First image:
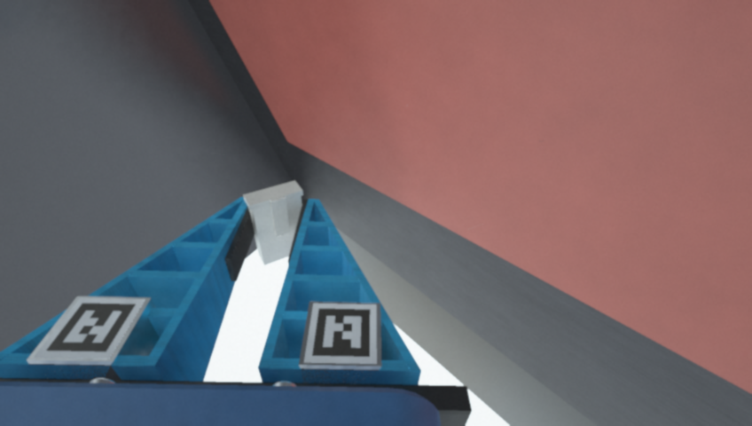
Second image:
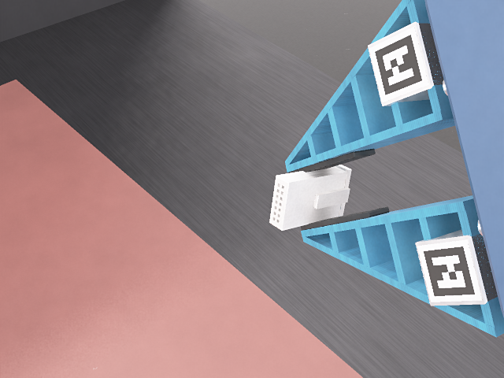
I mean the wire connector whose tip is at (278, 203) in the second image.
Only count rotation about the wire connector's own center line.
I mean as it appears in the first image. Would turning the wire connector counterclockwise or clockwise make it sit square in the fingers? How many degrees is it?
32 degrees clockwise
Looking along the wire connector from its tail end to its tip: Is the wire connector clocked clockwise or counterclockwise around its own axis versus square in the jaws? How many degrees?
32 degrees counterclockwise
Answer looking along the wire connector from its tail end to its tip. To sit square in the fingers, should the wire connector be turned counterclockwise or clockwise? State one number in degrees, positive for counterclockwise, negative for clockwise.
-32
